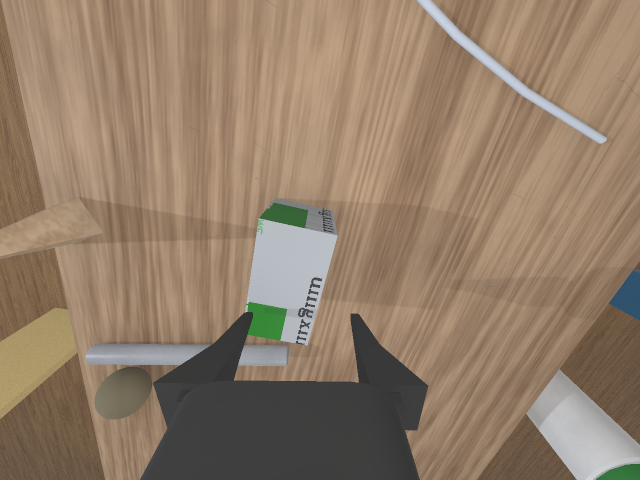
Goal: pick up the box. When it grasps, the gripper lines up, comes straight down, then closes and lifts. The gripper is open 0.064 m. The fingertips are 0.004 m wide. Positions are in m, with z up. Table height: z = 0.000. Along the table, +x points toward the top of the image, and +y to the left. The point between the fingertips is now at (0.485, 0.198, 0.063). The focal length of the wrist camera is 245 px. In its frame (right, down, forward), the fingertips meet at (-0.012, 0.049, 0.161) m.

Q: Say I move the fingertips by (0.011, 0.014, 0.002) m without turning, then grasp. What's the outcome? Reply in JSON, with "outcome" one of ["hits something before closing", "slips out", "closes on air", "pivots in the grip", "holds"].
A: {"outcome": "closes on air"}
